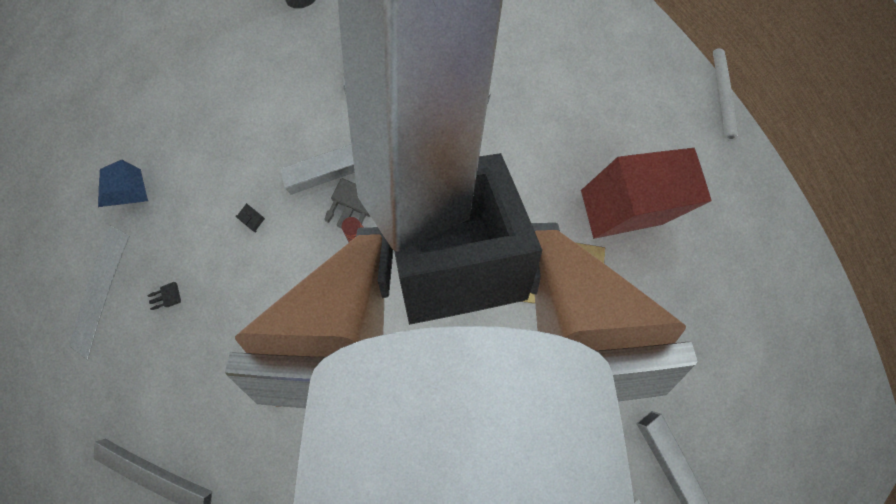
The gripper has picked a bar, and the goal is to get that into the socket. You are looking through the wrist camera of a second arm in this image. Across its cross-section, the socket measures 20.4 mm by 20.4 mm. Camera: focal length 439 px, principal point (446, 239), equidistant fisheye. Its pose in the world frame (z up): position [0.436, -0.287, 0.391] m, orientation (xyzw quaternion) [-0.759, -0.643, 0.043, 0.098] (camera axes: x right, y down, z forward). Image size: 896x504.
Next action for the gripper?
Tilt the bar's tail end 5° left, pivoting on its leading end. Turn it 20° clockwise, as seen from its tail end. Move the bar 0.010 m right and 0.001 m away from the camera. Then slide it straight in.
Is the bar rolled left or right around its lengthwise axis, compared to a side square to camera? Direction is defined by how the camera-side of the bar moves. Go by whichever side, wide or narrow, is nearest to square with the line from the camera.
right
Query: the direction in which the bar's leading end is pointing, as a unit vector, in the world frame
[0.42, -0.08, -0.90]
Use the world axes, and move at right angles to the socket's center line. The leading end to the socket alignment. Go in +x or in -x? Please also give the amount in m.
+x, 0.001 m
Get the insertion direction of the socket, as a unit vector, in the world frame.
[0.42, 0.00, -0.91]
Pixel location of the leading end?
(412, 205)
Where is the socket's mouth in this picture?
(456, 207)
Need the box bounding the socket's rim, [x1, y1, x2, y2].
[406, 170, 509, 249]
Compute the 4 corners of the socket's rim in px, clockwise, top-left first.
(406, 183), (485, 170), (509, 233), (421, 249)
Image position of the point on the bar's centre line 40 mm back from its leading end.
(415, 50)
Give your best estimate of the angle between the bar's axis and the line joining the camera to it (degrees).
42°
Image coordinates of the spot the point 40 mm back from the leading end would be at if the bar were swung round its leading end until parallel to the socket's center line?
(396, 53)
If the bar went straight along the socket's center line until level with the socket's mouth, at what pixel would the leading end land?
(413, 211)
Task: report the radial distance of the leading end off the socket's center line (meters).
0.010 m
